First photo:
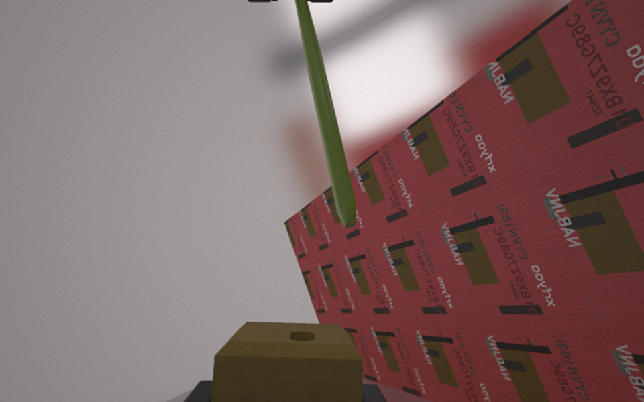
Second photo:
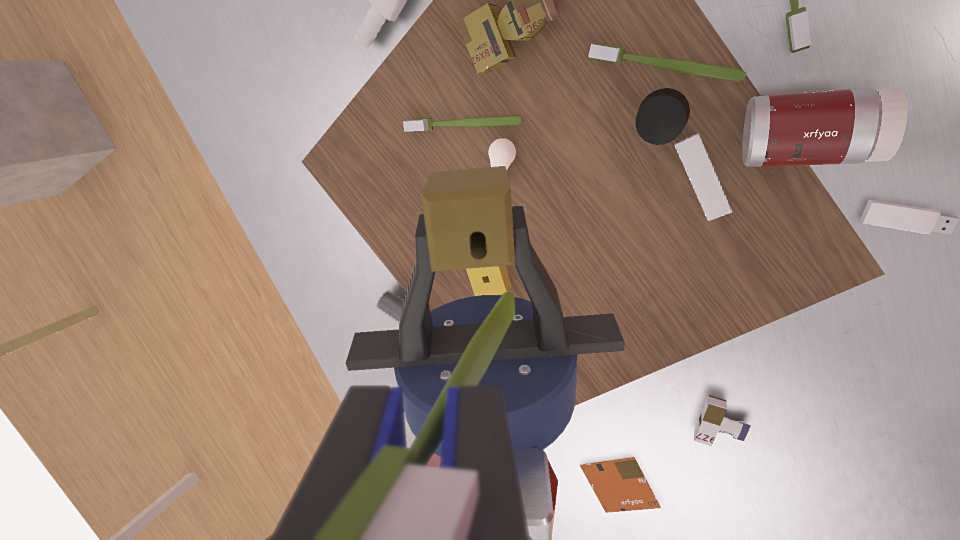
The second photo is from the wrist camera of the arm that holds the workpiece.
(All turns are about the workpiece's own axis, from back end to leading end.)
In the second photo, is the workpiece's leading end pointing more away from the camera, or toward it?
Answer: away

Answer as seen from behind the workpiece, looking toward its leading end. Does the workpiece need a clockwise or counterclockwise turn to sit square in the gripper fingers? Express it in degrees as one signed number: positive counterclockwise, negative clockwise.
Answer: -2.8

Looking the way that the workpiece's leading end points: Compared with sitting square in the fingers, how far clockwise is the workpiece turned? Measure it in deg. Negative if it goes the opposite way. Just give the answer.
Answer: -2.8
